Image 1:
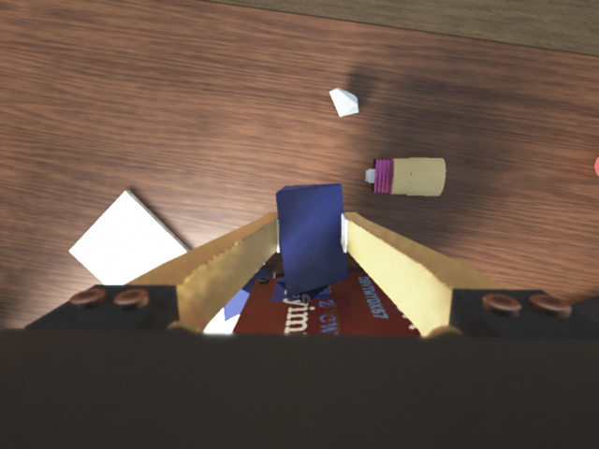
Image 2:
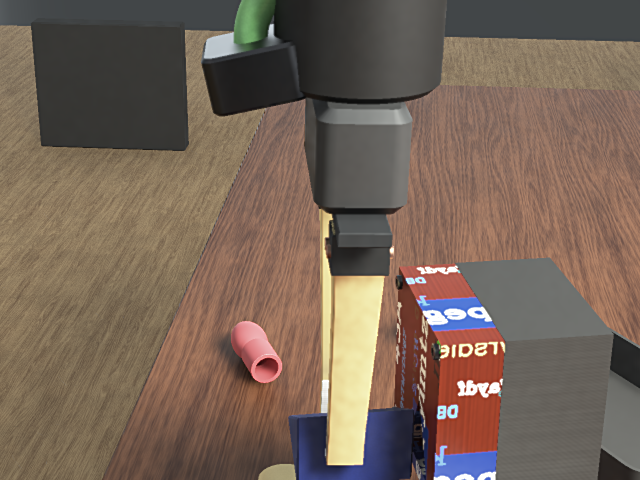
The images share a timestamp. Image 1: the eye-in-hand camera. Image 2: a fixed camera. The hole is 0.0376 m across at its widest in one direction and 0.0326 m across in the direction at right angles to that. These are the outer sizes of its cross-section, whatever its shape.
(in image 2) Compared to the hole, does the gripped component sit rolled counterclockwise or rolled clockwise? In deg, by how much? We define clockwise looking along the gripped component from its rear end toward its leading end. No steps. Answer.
clockwise, 31°

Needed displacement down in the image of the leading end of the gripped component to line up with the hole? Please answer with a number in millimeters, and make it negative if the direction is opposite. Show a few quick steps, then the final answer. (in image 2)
Leading end at (408, 431), hole at (417, 440)
Gap along the axis ≈ 4.0 mm
Pushed straight in, it lands at (416, 430)
Its miss has a component of 9.1 px up in the image
Scale that way ≈ 2.23 px/mm
Offset = 9.1 / 2.23 = 4.1 mm
Answer: 4.1

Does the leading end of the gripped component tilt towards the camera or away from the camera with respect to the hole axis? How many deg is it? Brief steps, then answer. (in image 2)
If it were straight, the gripped component would be seen about 78° from end-on
It's seen about 78° from end-on
Its rear end leans 78 - 78 = 0°
Answer: 0°
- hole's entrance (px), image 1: (306, 287)
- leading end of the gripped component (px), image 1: (309, 282)
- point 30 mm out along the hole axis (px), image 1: (301, 235)
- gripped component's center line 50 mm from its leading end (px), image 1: (300, 191)
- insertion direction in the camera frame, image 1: [0.09, 0.98, 0.20]
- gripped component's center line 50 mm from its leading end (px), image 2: (299, 440)
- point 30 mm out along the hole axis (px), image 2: (352, 445)
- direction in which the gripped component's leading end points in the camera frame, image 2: [0.99, -0.05, 0.15]
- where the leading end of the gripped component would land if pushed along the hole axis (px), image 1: (310, 289)
